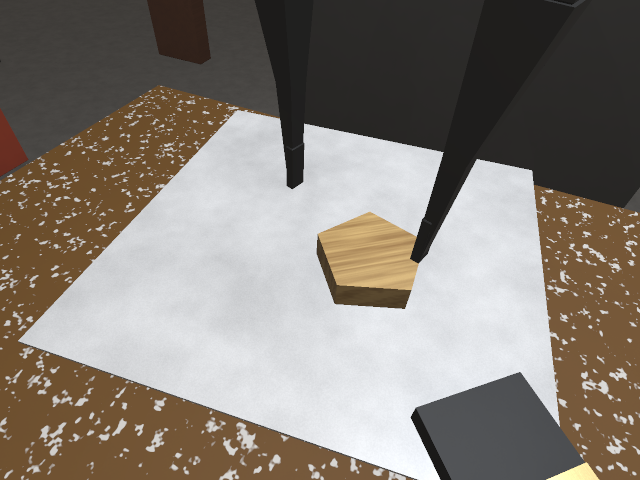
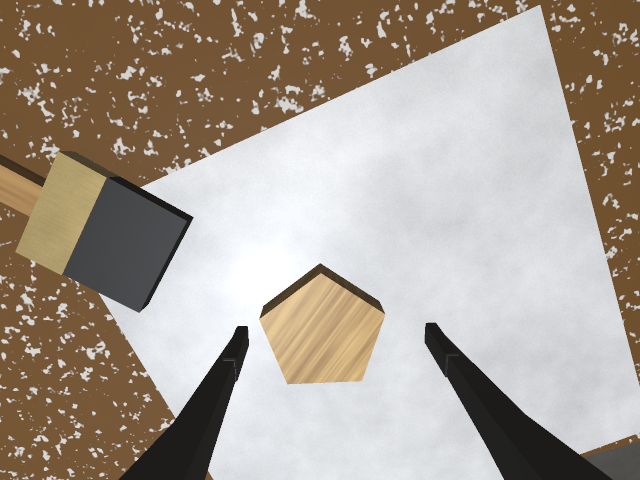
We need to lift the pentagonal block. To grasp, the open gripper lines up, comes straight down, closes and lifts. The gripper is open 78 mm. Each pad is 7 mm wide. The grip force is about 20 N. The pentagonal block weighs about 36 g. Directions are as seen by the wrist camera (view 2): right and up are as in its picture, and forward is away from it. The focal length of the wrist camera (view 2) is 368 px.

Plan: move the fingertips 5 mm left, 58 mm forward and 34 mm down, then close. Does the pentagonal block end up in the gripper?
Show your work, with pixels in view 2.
Open fingertips: (259, 367) and (388, 364)
Their height above the table: 8 mm
Way in: clear.
The fingers overlap it by 11 mm from their tips.
Width at the pads: 47 mm
Once gripped, the pads press on it about 20° from head-on.
Weight: about 36 g
Center of mass: (322, 328), 25 mm horizontally from the middle of where it's gripped
The pads can hold that.
Answer: Yes

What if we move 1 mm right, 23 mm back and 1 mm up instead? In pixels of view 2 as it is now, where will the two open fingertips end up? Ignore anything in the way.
(239, 350) and (444, 346)

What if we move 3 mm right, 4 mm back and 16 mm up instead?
(253, 300) and (432, 297)
